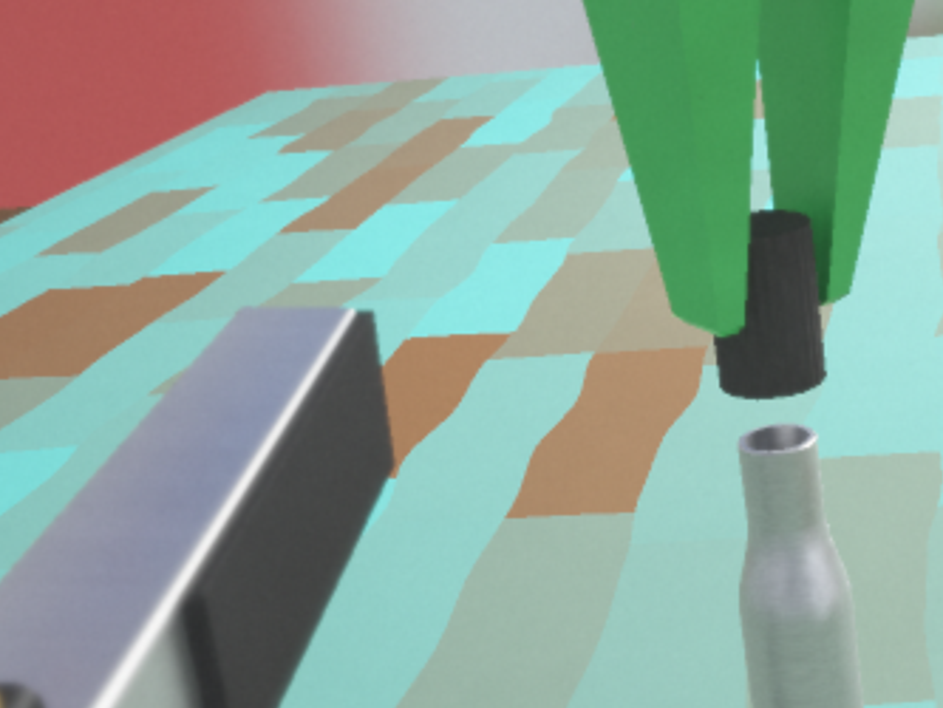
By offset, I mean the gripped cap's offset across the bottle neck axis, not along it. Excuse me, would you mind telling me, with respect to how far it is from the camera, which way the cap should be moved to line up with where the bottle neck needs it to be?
Nearer the camera
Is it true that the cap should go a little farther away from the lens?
No
